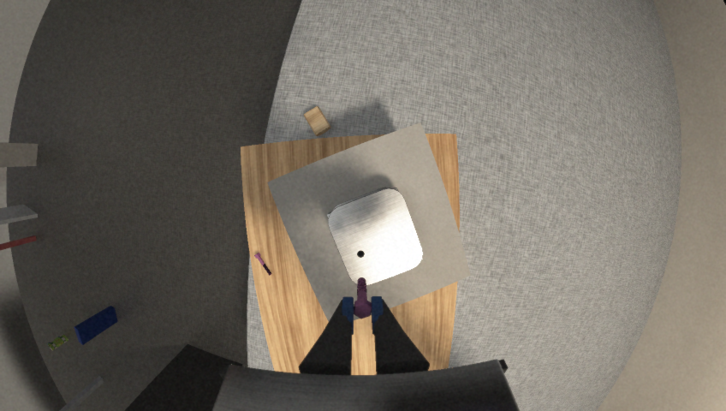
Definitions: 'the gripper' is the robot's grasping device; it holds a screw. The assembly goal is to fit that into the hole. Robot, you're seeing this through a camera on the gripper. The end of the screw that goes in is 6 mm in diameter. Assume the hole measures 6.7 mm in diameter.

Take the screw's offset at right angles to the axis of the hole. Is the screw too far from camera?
Yes
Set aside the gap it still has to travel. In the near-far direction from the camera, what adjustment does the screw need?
Move it nearer the camera.
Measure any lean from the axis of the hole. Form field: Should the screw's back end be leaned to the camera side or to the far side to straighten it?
The back end should be leaned 2° to the camera side.
